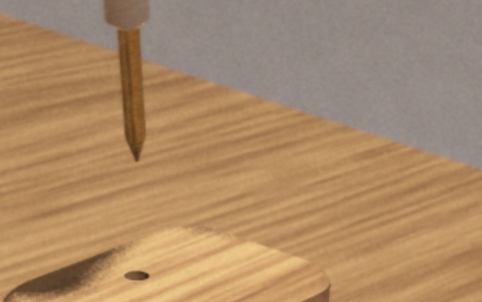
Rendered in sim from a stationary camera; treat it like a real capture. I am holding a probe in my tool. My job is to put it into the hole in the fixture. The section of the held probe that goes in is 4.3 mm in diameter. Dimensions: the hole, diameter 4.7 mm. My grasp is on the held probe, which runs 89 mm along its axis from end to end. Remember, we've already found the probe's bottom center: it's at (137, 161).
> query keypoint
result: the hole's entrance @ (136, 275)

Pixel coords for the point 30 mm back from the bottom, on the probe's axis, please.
(128, 34)

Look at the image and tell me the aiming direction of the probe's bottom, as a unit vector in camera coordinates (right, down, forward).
[-0.05, 0.87, 0.50]

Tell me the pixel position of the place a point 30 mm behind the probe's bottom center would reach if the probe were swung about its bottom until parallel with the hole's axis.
(144, 18)

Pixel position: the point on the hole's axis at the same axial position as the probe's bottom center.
(140, 217)

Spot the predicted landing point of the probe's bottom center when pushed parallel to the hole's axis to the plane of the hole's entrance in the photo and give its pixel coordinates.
(134, 214)

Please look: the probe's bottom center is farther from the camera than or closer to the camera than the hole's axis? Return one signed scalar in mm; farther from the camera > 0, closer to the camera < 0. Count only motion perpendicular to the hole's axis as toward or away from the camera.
32.1

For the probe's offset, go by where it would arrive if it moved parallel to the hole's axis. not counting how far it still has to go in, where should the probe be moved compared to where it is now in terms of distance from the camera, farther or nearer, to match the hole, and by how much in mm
nearer, 32.1 mm

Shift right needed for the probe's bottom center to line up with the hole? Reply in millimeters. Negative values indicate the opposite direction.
1.1

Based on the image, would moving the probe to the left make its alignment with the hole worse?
Yes

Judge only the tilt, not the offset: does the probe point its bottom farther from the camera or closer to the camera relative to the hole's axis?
Farther

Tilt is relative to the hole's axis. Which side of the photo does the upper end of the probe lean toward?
The left.

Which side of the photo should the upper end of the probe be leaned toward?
The right.

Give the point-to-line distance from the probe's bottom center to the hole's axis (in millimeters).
32.1 mm
